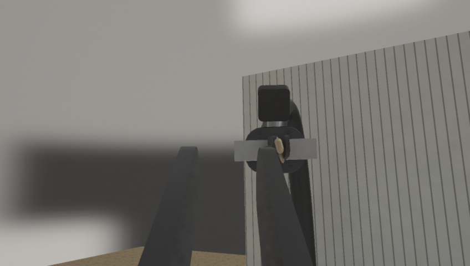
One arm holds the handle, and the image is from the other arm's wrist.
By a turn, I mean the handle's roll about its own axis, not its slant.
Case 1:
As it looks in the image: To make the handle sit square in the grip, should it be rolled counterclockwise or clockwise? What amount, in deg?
12° clockwise
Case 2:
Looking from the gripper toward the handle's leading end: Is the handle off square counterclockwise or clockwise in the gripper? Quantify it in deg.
12° clockwise
